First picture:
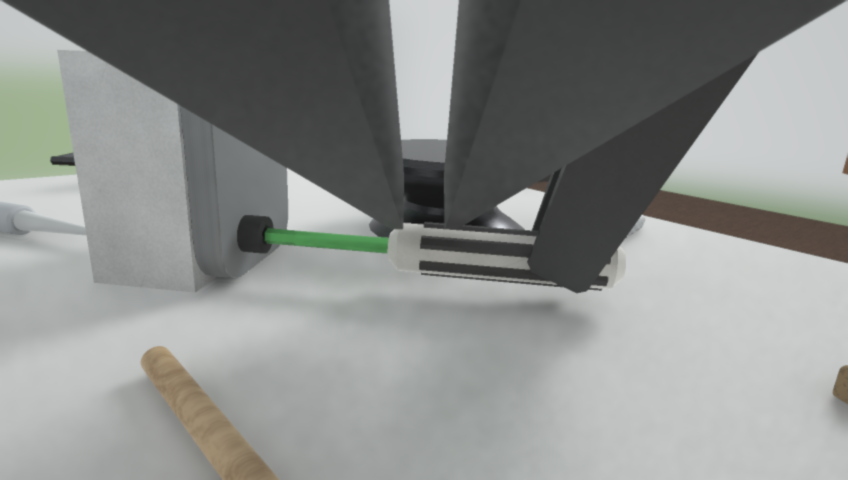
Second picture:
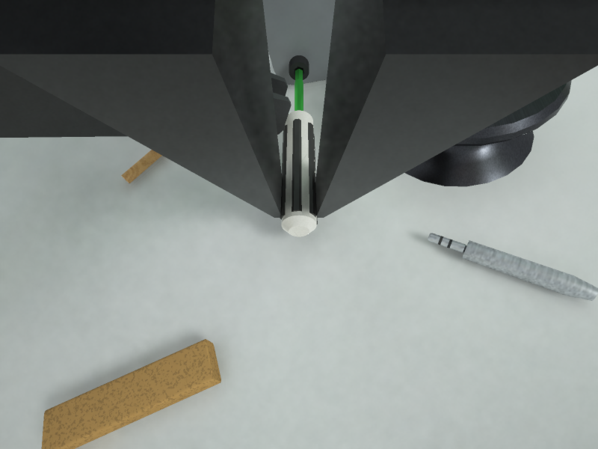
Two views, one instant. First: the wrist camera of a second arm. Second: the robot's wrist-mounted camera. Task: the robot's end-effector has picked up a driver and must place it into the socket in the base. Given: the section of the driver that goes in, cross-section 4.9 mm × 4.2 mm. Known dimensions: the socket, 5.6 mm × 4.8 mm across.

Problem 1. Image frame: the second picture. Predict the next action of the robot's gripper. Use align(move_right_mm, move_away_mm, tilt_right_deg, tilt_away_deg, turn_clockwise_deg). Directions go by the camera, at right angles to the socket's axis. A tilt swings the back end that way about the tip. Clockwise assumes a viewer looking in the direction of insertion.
align(0.0, -0.2, 0, 0, -12)
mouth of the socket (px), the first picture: (266, 235)
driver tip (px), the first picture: (266, 235)
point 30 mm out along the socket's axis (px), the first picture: (360, 242)
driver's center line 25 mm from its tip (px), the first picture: (344, 242)
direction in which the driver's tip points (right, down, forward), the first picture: [-0.99, -0.08, 0.12]
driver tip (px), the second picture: (299, 72)
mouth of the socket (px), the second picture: (299, 71)
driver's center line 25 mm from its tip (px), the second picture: (299, 100)
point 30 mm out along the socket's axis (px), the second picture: (299, 105)
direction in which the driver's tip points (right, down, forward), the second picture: [0.00, -0.84, 0.54]
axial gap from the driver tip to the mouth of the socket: 0 mm
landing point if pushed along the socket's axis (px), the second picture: (299, 72)
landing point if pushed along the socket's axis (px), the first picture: (266, 235)
